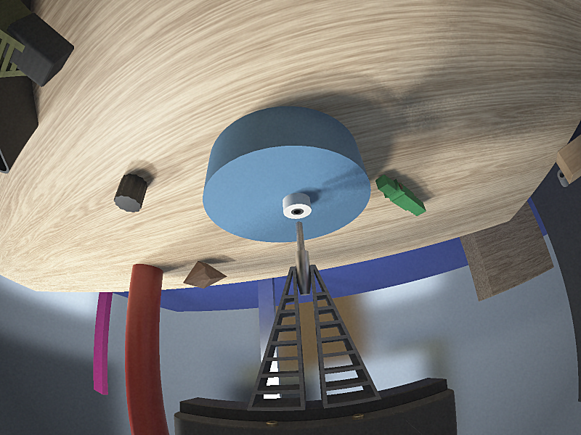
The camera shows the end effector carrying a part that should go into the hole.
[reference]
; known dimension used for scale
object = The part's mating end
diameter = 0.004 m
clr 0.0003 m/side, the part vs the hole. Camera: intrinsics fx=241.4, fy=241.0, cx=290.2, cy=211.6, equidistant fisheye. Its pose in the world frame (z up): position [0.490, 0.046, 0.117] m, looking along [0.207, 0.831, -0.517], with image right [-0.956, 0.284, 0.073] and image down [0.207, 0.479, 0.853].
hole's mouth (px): [297, 211]
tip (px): [298, 222]
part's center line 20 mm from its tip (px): [301, 255]
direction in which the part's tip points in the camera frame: [-0.07, -0.88, 0.47]
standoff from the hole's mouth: 0.98 cm
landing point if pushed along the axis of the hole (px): [297, 208]
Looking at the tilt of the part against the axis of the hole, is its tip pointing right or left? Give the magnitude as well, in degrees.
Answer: 1 deg right
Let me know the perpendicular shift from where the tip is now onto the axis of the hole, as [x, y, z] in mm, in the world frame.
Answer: [1.0, 4.2, 0.0]
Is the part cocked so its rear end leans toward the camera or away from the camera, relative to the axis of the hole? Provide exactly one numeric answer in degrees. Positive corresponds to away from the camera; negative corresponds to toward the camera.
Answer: 3
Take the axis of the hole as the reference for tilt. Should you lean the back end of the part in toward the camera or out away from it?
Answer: toward
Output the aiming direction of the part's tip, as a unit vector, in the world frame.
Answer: [-0.02, -0.05, -1.00]
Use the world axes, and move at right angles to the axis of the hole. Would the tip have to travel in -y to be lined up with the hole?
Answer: no
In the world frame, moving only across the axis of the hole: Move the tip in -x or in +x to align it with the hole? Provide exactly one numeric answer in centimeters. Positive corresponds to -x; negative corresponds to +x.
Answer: -0.10
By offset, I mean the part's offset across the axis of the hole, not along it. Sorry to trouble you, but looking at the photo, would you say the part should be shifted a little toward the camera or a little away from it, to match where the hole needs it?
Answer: away
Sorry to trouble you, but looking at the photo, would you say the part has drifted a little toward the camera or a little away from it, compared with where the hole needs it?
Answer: toward
